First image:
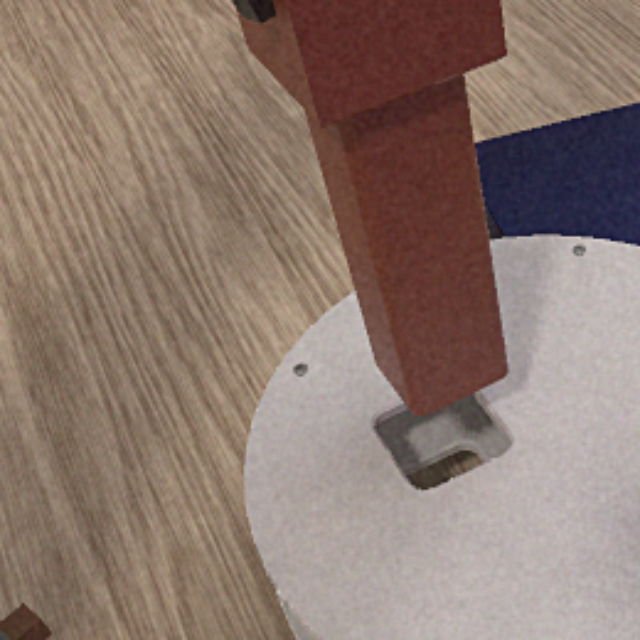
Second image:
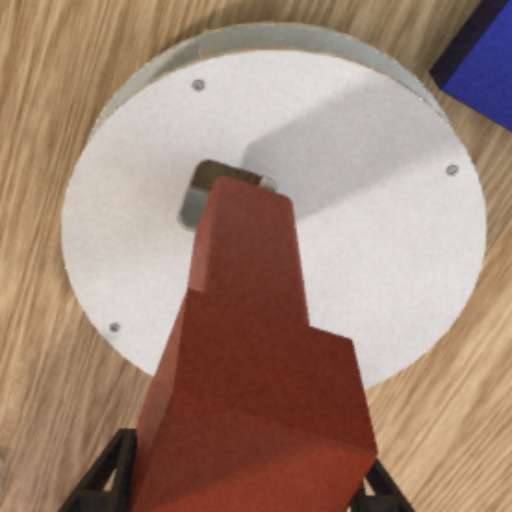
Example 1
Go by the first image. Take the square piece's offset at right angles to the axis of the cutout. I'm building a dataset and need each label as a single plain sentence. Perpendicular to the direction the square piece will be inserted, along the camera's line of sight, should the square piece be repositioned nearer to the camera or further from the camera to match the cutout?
It should be repositioned nearer to the camera.

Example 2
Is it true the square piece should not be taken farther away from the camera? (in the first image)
Yes

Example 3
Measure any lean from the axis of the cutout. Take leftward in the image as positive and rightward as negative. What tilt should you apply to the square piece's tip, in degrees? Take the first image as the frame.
4°

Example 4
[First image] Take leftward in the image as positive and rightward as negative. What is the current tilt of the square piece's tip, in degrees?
-4°

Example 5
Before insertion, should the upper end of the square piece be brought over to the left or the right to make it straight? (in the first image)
right

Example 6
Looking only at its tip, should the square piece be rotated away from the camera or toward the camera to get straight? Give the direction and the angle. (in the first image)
Away from the camera, 5°

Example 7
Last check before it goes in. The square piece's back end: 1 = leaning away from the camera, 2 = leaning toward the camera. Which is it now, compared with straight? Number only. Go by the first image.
1

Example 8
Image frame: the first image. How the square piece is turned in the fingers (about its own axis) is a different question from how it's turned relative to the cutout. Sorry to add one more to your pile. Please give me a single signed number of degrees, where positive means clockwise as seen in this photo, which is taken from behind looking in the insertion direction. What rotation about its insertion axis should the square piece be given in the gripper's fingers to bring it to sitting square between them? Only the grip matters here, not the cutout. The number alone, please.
-19

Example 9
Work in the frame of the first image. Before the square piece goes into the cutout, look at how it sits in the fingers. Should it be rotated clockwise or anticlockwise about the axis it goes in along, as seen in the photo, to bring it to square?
It should be rotated anticlockwise.

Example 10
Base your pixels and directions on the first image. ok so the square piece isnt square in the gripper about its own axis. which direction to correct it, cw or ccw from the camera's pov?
ccw

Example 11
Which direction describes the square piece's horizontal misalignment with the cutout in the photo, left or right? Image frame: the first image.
Right

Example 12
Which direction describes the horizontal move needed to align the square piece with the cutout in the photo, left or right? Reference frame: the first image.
Left

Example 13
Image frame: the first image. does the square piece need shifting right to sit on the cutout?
no
